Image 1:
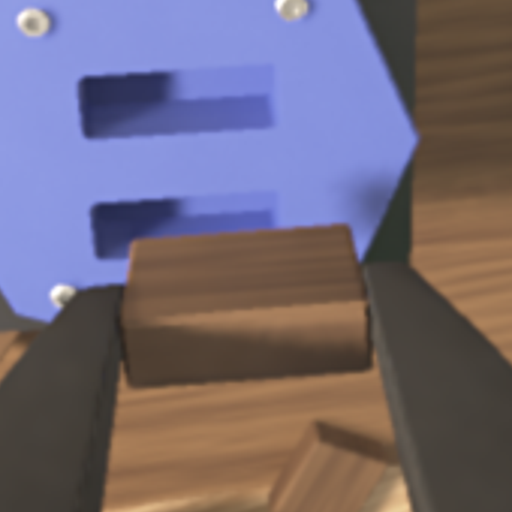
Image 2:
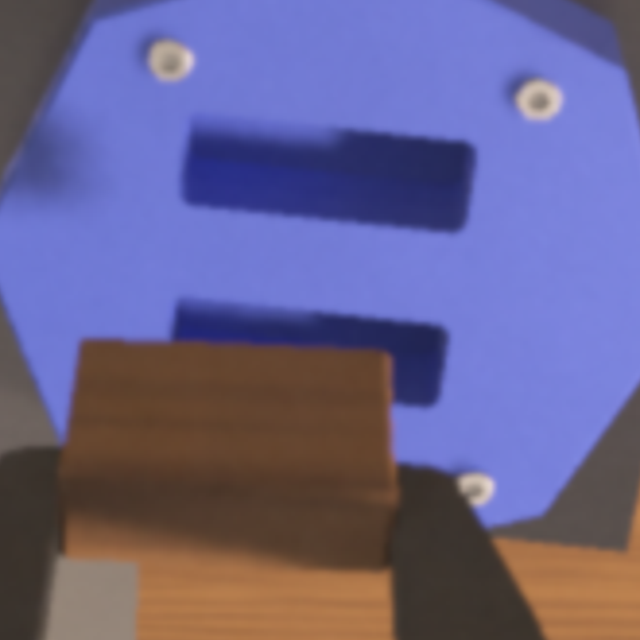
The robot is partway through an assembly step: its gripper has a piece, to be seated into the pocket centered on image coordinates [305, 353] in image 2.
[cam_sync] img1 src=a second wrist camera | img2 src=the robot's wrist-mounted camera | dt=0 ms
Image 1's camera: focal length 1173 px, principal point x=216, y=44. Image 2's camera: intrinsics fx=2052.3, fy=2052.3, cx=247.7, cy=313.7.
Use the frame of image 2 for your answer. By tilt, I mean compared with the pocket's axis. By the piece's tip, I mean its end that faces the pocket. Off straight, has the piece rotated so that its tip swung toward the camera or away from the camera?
Toward the camera
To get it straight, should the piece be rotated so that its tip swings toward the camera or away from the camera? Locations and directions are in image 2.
Away from the camera
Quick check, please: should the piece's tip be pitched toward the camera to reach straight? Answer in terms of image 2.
No
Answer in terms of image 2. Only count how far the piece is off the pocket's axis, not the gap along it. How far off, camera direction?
11 mm too close to the camera.
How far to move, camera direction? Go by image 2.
11 mm away from the camera.
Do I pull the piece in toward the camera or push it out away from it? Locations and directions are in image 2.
Push it out away from the camera, 11 mm.
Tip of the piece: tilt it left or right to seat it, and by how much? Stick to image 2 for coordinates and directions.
Right by 3°
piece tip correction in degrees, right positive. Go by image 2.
3
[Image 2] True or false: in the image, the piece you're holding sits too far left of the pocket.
True
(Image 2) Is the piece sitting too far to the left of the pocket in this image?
Yes
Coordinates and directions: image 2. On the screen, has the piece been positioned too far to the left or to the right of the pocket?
It has been positioned too far to the left.
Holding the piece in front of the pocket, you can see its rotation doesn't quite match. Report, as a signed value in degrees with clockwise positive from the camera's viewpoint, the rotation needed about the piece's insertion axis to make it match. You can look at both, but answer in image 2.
+2 degrees
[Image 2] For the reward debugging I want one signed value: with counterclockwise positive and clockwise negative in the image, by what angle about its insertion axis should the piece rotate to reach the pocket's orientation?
-2°
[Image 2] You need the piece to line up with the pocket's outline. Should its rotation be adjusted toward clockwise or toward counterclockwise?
It should be adjusted toward clockwise.
